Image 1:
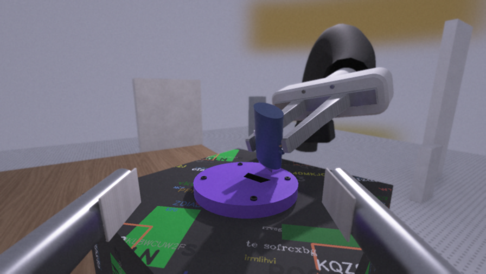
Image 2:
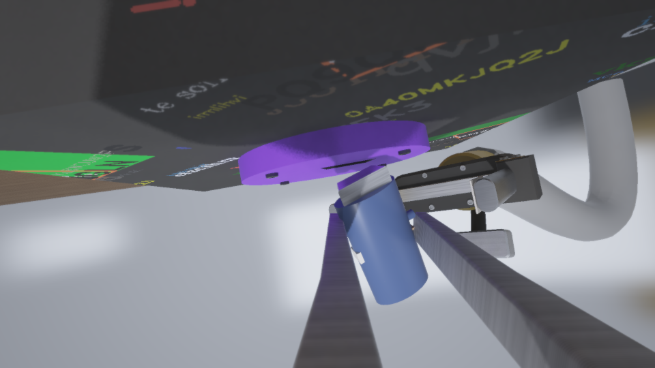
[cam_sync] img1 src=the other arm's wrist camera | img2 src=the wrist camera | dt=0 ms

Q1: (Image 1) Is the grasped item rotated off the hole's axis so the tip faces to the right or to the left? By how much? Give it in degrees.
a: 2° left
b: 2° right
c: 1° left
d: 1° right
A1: b

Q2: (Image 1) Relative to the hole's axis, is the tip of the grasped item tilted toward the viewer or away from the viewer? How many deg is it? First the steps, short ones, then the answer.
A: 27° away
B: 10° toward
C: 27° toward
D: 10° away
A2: If it were straight, the grasped item would be seen about 70° from end-on
It's seen about 43° from end-on
Its rear end leans 70 - 43 = 27° toward the viewer, so its tip points away from the viewer
Final answer: A

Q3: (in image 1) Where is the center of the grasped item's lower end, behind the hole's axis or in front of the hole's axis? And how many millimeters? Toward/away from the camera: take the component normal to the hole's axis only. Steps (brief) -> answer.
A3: Image 1: tip at [268, 165], hole at [255, 177]
Image 2: tip at [358, 176], hole at [347, 164]
Let g be the gap along the axis, d the offset away from image 1's camera, and s the offset to the right in image 1
s ≈ 11.1 mm
In image 1 it looks 11.1 mm out along the axis: 0.92 g + 0.39 d - 0.01 s = 11.1
In image 2 it looks 5.1 mm out along the axis: 0.99 g - 0.09 d - 0.05 s = 5.1
Solving: g = 6.9 mm, d = 12.6 mm
Final answer: 12.6 mm behind

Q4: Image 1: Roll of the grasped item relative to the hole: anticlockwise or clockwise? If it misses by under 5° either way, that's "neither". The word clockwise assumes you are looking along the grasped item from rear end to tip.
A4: Clockwise

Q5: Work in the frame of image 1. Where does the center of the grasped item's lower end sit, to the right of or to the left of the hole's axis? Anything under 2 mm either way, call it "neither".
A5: Right

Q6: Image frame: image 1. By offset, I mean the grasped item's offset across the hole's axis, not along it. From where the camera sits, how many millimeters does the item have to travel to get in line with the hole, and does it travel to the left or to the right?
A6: 11.1 mm, to the left
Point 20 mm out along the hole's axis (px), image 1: [255, 155]
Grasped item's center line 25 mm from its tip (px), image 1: [268, 144]
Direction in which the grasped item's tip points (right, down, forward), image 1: [0.08, 0.77, 0.63]
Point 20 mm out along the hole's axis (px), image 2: [355, 209]
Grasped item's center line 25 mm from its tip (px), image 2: [378, 227]
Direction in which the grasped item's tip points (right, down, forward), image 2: [-0.37, -0.86, -0.35]
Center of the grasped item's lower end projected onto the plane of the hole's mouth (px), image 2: [355, 158]
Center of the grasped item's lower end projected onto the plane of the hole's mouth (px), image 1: [268, 172]

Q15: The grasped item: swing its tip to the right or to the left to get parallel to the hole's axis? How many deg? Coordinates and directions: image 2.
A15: 10° right

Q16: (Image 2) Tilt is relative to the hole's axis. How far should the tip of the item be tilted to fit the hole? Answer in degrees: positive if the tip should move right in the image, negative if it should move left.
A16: +10°
